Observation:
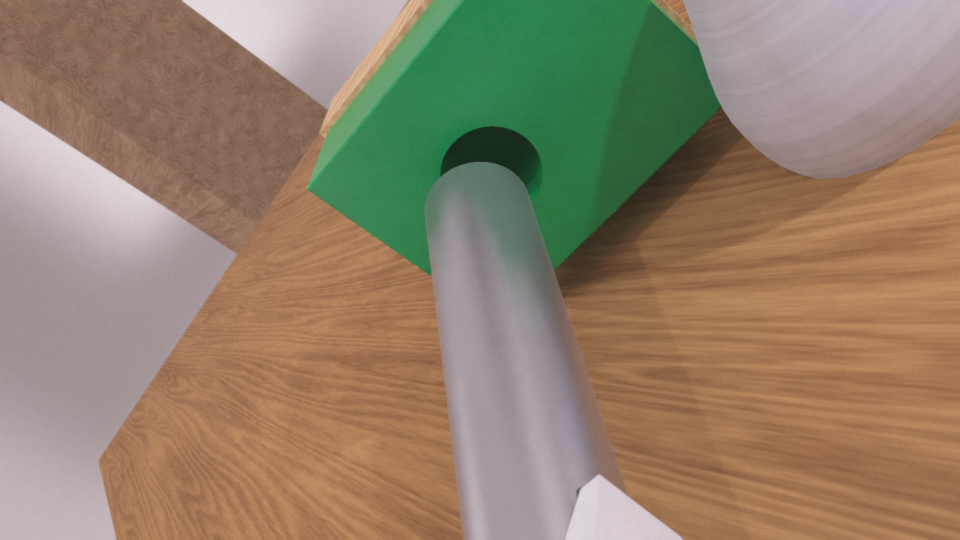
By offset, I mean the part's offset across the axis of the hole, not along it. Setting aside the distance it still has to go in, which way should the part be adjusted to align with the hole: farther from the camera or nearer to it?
Nearer

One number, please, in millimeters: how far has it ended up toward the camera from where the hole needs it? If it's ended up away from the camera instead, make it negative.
-3.8 mm

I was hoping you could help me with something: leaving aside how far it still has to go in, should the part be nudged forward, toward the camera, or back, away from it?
forward

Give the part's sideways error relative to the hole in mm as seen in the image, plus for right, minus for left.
-4.6 mm

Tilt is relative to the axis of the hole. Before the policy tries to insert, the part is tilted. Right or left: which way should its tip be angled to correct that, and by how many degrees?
Right, 5 degrees

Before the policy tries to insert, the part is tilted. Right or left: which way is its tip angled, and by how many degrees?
Left, 5 degrees

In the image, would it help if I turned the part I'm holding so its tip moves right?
Yes

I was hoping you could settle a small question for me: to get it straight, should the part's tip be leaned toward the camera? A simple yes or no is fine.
No

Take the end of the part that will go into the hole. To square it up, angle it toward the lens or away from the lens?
Away from the lens
